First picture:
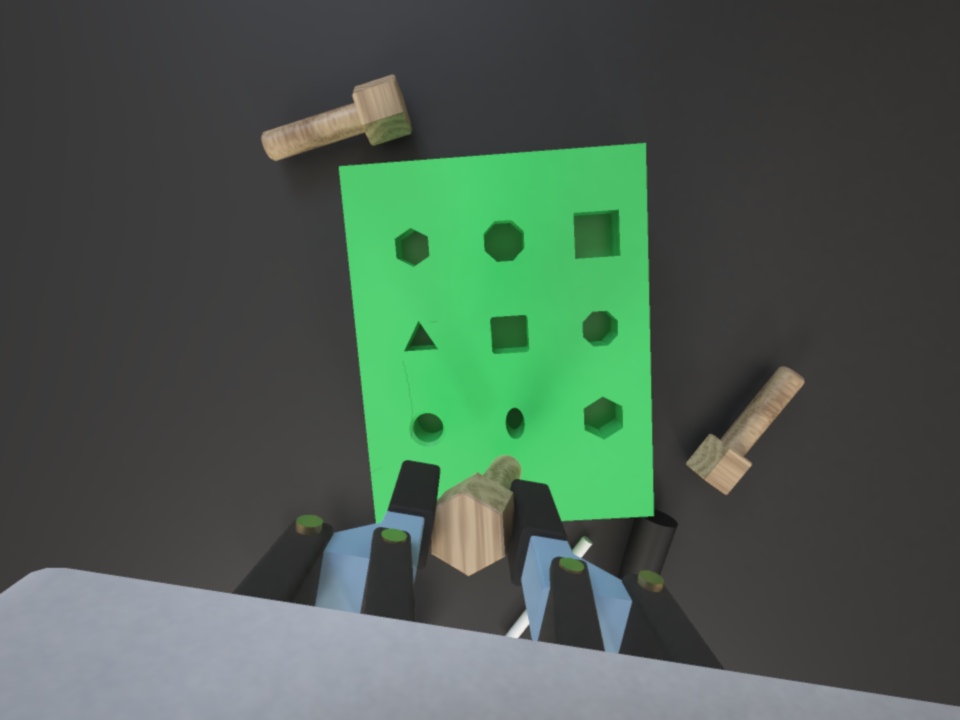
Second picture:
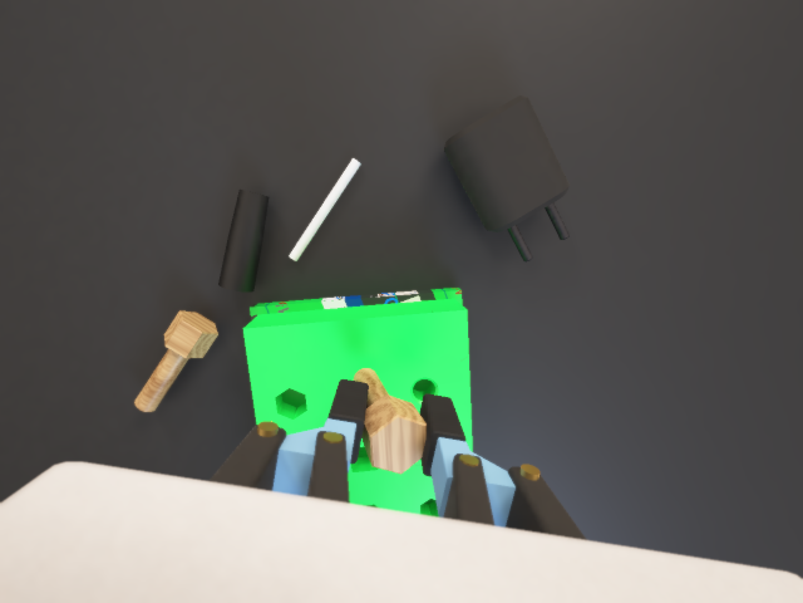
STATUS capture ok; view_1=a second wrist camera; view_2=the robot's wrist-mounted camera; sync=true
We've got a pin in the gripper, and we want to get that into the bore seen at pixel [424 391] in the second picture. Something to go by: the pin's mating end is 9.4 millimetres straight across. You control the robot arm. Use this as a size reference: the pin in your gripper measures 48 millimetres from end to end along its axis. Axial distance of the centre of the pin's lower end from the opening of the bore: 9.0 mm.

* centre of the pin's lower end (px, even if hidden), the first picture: x=506, y=469
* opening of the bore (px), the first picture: x=427, y=428
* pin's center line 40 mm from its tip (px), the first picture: x=474, y=520
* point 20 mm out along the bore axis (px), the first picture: x=419, y=449
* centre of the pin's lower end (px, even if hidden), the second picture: x=364, y=378
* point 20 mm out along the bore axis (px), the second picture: x=431, y=412
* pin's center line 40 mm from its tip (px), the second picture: x=392, y=431
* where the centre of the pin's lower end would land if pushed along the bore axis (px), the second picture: x=364, y=370
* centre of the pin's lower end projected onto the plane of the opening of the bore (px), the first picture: x=506, y=459

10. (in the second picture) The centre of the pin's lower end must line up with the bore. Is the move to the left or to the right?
right

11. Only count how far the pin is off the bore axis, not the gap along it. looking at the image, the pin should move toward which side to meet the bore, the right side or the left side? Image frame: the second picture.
the right side

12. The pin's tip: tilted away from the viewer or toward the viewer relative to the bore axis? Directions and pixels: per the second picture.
toward

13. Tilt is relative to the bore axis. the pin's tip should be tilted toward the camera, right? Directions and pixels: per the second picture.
no

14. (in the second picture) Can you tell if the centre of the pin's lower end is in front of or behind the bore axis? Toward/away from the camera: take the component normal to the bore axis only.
in front

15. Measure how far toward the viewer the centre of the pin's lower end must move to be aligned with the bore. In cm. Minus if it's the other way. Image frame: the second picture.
-1.39

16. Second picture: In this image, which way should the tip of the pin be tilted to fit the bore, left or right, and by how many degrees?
Right, 11 degrees

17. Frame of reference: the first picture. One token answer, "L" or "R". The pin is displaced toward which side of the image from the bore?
R

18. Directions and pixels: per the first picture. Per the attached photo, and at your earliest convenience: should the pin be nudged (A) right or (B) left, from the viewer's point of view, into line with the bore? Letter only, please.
B

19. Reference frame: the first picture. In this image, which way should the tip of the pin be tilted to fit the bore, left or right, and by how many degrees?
Left, 12 degrees

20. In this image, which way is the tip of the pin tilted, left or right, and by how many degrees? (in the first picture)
Right, 12 degrees
